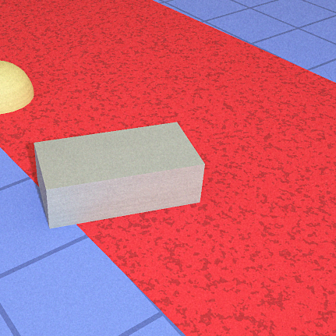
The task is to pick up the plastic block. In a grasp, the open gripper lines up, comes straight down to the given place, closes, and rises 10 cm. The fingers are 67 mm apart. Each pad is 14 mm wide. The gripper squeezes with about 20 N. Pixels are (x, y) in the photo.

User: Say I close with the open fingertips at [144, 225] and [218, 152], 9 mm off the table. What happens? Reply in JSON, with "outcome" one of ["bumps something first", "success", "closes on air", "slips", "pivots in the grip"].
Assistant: {"outcome": "slips"}
